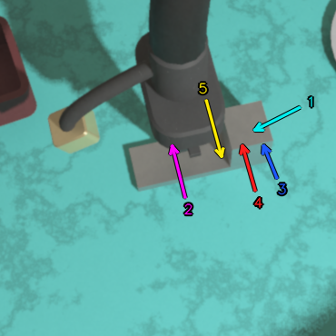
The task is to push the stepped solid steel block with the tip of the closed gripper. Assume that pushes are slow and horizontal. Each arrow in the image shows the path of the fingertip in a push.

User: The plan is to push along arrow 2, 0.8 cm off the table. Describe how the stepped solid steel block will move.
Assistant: It slides, and turns clockwise by about 30° (seen from above).
